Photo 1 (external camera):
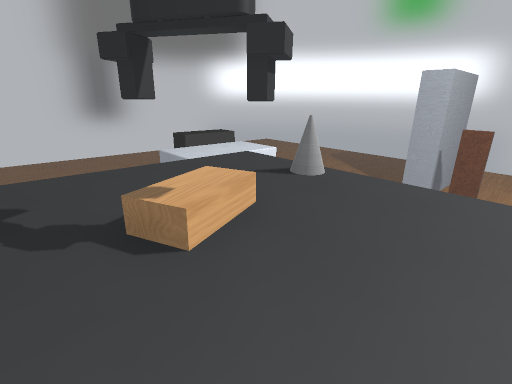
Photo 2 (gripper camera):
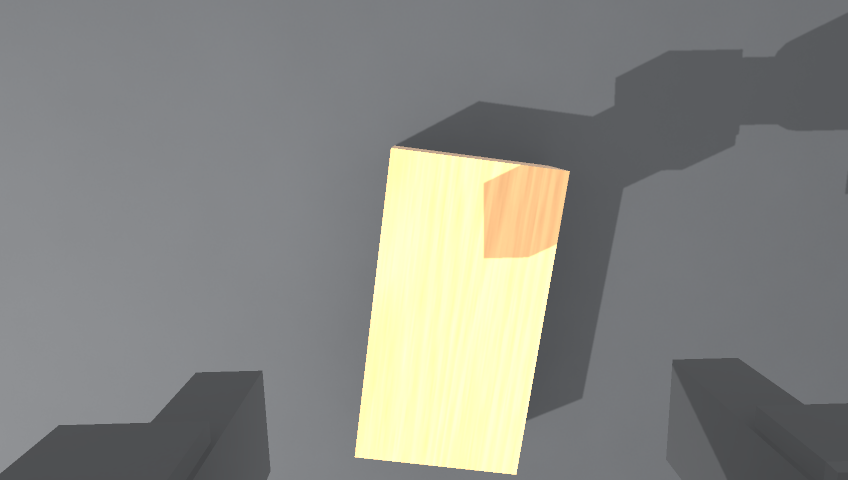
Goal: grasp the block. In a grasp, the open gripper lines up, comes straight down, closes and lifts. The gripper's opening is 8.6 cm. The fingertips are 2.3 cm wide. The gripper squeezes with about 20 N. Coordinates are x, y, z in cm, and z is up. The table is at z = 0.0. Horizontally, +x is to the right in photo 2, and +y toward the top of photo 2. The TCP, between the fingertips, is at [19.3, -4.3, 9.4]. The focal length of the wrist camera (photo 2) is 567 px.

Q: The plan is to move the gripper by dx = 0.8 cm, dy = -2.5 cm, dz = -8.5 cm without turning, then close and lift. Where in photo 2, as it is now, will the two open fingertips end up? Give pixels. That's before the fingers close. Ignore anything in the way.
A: [351, 367] and [582, 361]

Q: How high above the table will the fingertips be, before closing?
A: 0.9 cm

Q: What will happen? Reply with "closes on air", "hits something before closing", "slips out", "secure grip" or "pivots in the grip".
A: secure grip
